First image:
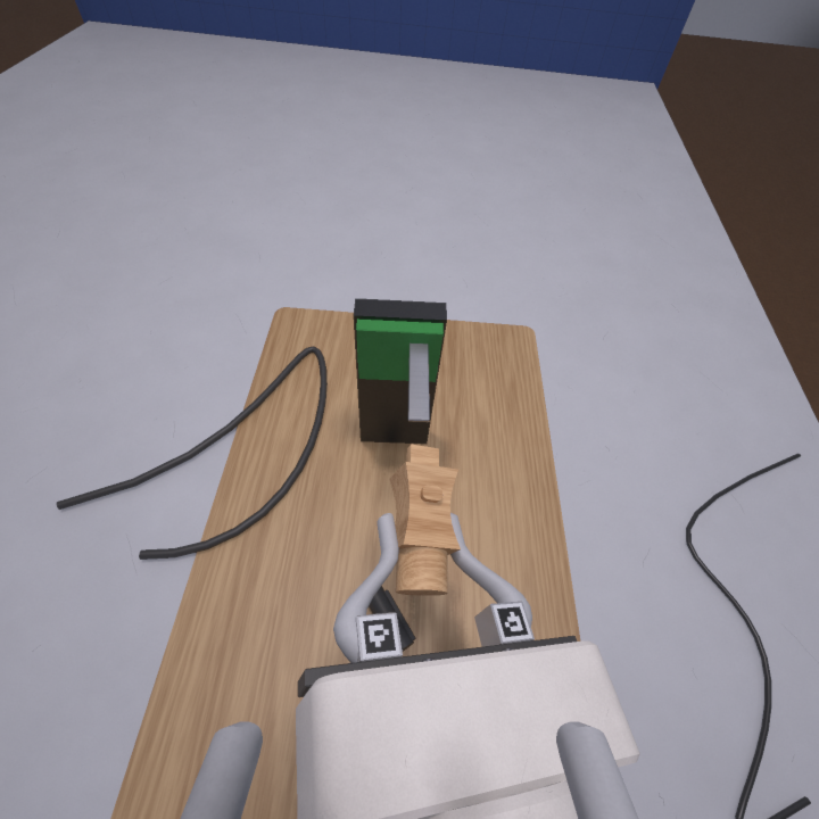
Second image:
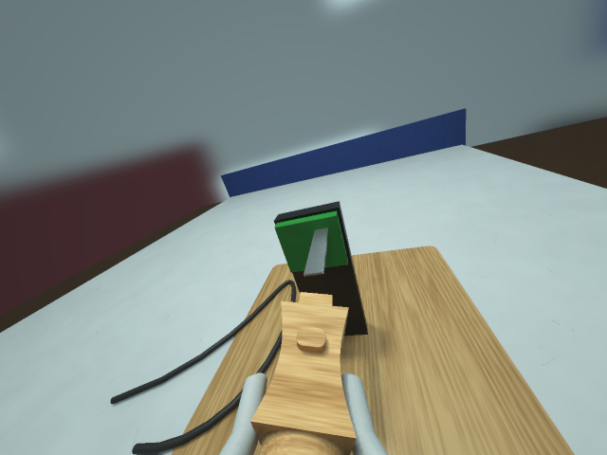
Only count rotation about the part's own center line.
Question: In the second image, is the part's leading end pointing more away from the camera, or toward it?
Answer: away
